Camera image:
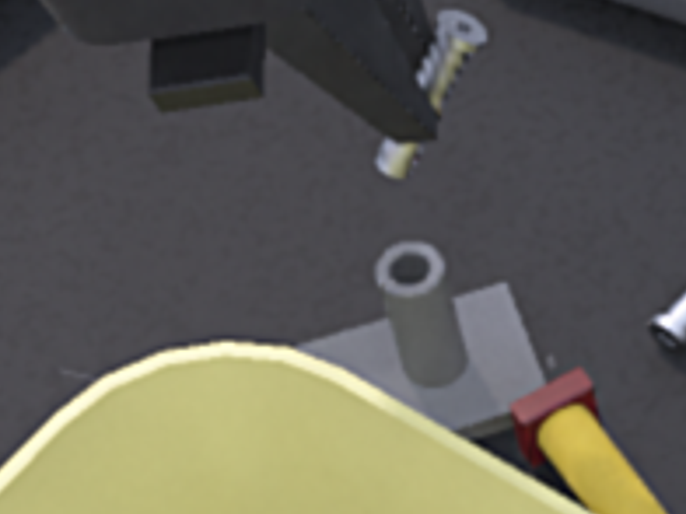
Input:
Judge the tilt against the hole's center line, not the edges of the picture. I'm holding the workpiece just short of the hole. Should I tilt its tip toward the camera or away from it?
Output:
Away from the camera.

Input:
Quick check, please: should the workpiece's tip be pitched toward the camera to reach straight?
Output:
No

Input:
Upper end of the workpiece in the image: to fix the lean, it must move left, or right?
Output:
left

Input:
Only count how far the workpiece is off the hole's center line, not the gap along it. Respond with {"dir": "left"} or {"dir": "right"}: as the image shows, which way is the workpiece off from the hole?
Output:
{"dir": "right"}

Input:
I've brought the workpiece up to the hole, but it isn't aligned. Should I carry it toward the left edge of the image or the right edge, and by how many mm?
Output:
The left edge, 2.0 mm

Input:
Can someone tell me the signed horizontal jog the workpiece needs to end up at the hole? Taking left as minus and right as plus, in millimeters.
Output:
-2.0 mm
